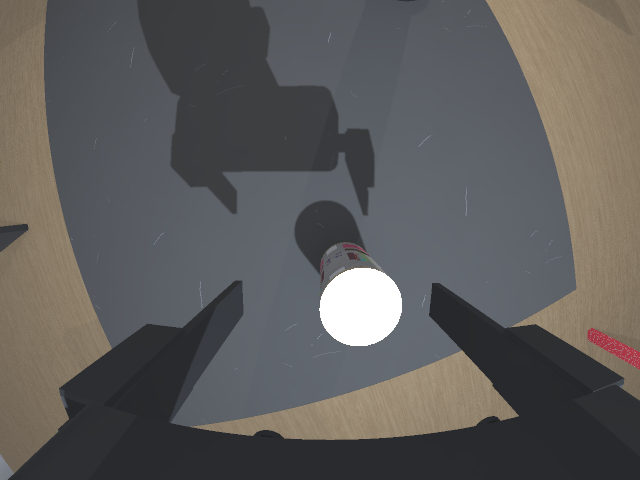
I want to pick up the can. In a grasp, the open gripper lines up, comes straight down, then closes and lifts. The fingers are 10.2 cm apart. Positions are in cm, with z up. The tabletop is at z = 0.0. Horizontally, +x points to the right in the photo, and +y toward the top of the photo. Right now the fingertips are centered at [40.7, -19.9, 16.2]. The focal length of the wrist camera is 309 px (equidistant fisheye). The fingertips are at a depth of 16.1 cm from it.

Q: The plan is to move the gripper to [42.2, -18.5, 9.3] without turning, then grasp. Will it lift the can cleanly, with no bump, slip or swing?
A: No

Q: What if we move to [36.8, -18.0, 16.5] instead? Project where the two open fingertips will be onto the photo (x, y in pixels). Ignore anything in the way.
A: [172, 261] and [360, 266]

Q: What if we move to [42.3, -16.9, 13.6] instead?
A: [277, 236] and [441, 239]

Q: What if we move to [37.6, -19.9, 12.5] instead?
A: [212, 279] and [364, 283]

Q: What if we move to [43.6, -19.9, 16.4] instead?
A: [295, 298] and [475, 297]

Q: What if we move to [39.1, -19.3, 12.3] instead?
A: [234, 271] and [387, 273]

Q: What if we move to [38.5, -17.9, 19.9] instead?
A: [171, 273] and [412, 279]

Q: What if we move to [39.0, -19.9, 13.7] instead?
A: [226, 284] and [390, 288]

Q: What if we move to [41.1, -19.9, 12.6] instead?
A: [262, 281] and [417, 282]
